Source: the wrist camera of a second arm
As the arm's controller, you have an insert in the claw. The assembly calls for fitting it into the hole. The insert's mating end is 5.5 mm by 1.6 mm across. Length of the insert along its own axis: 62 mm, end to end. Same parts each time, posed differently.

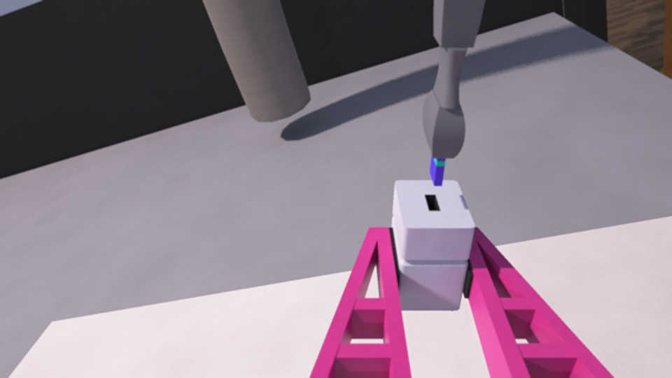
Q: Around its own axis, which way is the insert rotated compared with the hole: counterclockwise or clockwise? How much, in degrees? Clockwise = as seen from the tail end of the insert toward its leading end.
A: 0°

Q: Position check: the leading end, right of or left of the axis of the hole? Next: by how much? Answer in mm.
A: Right, 0.1 mm

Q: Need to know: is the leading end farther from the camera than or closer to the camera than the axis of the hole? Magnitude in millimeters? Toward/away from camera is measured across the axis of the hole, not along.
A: Closer, 0.2 mm

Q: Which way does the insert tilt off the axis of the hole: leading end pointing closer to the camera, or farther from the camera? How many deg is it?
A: 0°
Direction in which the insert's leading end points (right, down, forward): [0.00, 0.85, 0.53]

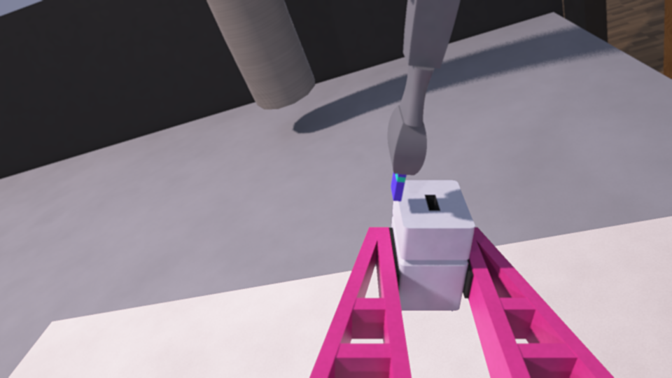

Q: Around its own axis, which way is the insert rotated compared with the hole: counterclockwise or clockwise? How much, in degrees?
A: 0°

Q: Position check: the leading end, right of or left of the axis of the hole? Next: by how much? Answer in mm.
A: Left, 7.6 mm

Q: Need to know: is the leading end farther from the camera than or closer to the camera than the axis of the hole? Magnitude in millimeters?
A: Closer, 3.0 mm

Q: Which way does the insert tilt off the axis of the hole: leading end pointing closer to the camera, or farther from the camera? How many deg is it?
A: Closer, 1°
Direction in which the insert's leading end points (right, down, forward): [-0.09, 0.84, 0.53]

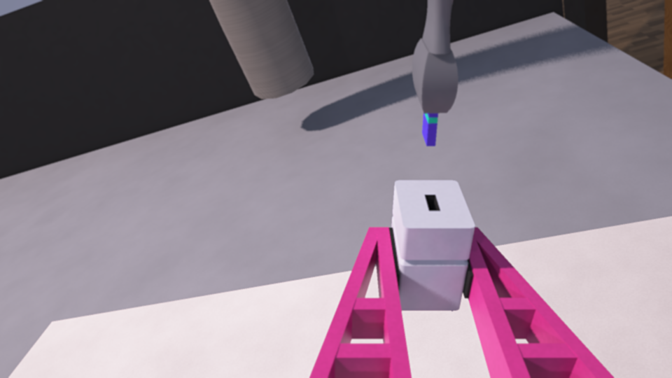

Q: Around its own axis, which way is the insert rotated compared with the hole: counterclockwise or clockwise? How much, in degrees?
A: 0°

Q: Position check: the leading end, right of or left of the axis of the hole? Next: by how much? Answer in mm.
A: Left, 2.1 mm

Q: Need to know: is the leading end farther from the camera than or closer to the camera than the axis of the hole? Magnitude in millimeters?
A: Closer, 4.5 mm

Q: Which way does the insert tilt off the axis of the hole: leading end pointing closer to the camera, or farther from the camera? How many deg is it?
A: 0°
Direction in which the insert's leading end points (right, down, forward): [0.03, 0.85, 0.53]

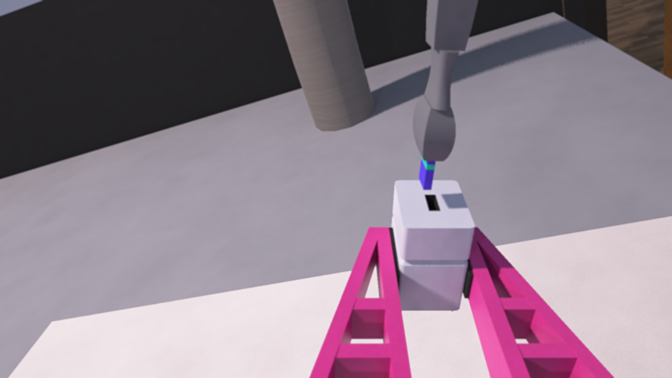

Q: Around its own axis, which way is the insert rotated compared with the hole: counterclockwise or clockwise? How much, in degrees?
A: Counterclockwise, 1°

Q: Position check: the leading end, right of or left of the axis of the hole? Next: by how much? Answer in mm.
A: Left, 1.9 mm

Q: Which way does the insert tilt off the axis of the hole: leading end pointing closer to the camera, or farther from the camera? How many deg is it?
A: Closer, 5°
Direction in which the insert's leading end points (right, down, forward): [-0.04, 0.88, 0.46]

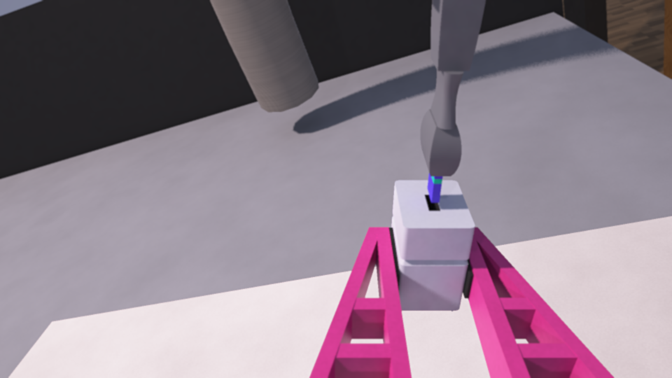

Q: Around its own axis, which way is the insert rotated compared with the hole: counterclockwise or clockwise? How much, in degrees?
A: 0°

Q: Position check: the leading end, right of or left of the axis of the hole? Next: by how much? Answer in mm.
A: 0.0 mm

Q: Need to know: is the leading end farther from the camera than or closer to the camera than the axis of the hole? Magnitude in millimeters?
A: 0.0 mm

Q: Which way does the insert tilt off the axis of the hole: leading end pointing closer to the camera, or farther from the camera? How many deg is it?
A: 0°
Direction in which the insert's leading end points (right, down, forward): [0.00, 0.85, 0.53]

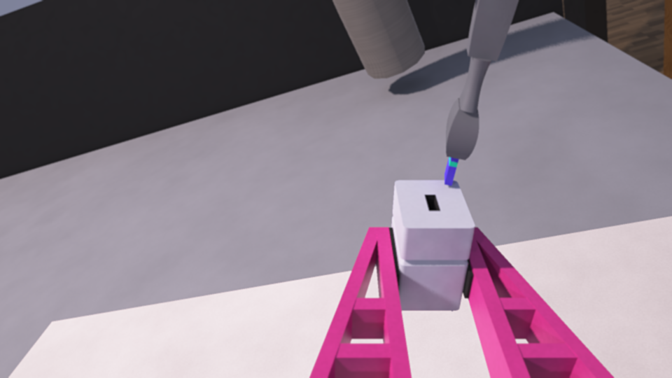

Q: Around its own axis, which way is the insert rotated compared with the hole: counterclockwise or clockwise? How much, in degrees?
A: Clockwise, 12°

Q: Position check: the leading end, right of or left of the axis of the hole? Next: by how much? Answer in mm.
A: Right, 2.7 mm

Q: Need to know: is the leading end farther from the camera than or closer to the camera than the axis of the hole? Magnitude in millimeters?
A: Farther, 9.1 mm

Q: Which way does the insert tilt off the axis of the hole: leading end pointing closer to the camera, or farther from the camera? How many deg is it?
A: Closer, 6°
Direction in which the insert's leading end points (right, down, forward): [-0.13, 0.88, 0.46]

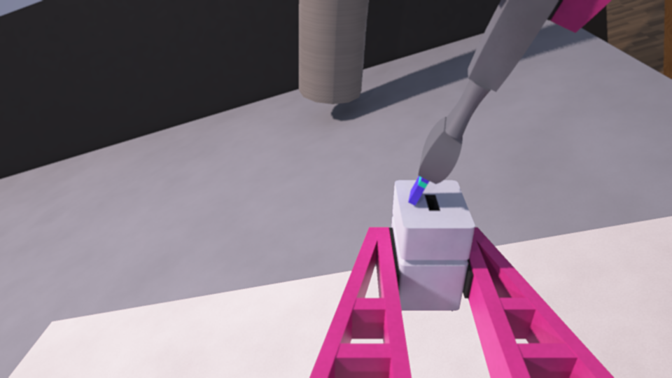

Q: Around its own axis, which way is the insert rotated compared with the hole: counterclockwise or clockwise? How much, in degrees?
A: Clockwise, 14°

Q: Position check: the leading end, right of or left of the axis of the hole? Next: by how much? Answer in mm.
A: Left, 4.2 mm
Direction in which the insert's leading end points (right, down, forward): [-0.37, 0.78, 0.50]

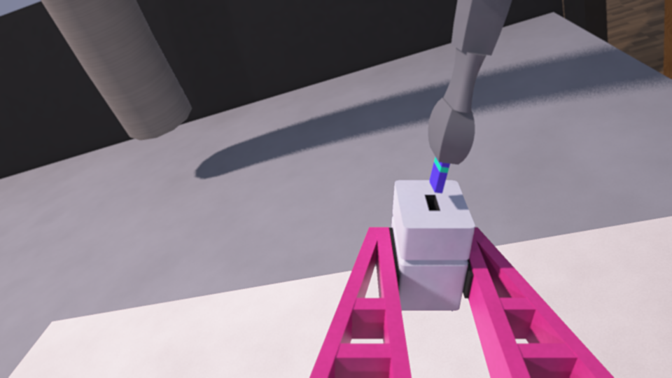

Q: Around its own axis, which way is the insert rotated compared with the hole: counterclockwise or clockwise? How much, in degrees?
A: Counterclockwise, 1°

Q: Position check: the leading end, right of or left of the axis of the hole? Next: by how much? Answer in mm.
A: Right, 0.3 mm

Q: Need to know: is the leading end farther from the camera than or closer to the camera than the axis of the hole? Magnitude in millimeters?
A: Closer, 0.2 mm

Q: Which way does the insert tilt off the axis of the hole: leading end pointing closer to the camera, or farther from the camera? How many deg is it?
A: Closer, 9°
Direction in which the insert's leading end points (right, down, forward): [-0.15, 0.90, 0.42]
